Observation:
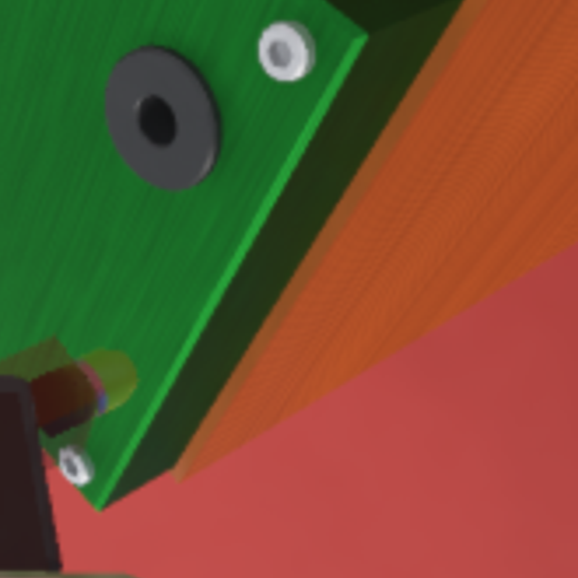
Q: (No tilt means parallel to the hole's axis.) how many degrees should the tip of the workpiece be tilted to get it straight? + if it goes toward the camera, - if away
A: -9.9°
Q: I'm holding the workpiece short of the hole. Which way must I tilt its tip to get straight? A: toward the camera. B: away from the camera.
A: B
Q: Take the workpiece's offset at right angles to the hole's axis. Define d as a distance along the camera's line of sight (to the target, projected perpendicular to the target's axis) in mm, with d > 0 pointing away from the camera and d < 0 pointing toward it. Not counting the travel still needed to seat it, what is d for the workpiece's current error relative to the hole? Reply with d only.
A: -10.3
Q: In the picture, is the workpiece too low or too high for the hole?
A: It's too low in the picture.
